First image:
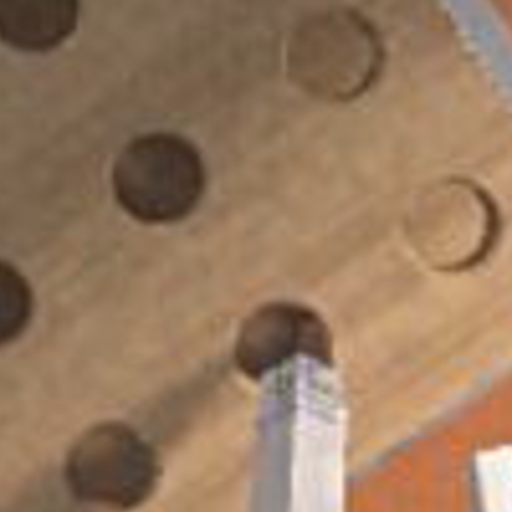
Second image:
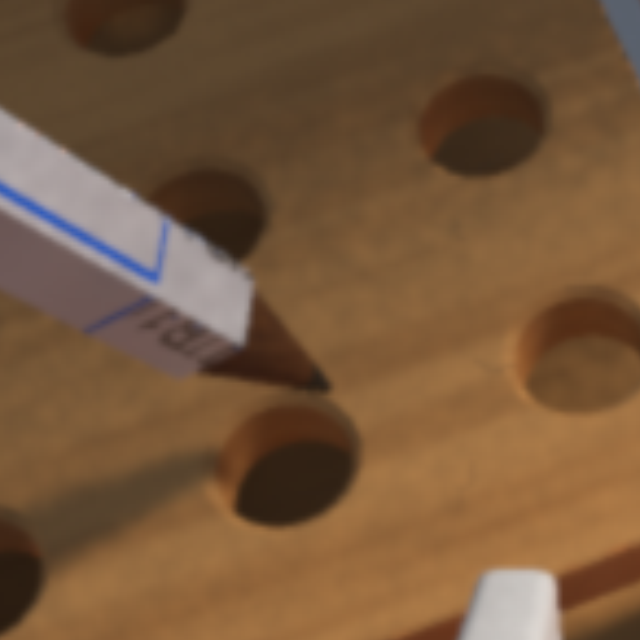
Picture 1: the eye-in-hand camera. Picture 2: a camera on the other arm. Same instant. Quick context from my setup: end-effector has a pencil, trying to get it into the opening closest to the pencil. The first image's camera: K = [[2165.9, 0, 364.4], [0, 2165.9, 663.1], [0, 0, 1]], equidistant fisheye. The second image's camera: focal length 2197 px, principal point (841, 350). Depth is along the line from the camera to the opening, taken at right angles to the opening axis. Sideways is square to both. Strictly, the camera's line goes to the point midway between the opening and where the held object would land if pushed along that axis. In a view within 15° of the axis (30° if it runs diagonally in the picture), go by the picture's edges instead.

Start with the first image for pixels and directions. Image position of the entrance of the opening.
(280, 350)
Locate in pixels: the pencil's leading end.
(307, 310)
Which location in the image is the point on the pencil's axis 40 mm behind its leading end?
(299, 466)
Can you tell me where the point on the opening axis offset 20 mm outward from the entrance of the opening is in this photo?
(301, 378)
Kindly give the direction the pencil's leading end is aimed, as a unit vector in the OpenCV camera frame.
[0.00, -0.56, 0.83]
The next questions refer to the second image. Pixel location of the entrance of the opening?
(282, 460)
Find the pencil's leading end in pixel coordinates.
(326, 387)
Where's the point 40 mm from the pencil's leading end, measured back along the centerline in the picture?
(66, 237)
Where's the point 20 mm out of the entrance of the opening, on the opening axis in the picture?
(222, 339)
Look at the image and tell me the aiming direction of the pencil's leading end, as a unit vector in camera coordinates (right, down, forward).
[0.20, 0.26, 0.94]
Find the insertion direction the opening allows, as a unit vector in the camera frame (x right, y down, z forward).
[0.00, 0.50, 0.87]
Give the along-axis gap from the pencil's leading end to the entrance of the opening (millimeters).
3.8 mm
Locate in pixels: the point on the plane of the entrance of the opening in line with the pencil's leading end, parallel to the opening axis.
(335, 409)
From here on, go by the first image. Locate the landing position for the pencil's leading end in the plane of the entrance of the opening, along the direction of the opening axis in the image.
(303, 306)
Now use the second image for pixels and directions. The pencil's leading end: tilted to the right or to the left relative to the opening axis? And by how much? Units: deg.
right, 17°
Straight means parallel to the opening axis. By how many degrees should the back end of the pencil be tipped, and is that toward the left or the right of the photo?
17°, toward the right.
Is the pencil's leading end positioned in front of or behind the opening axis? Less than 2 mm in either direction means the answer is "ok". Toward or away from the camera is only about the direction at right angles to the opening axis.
behind
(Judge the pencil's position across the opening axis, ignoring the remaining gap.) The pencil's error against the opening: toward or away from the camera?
Away
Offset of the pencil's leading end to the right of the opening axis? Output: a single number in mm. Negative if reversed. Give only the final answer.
5.6
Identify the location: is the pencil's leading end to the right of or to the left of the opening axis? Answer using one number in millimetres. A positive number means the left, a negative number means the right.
-5.6
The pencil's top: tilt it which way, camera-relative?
Away from the camera.
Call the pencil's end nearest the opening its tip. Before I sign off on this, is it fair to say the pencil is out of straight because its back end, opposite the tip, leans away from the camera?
No
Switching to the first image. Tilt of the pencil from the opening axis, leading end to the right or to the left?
right
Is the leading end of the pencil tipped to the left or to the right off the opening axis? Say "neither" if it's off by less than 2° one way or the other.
right
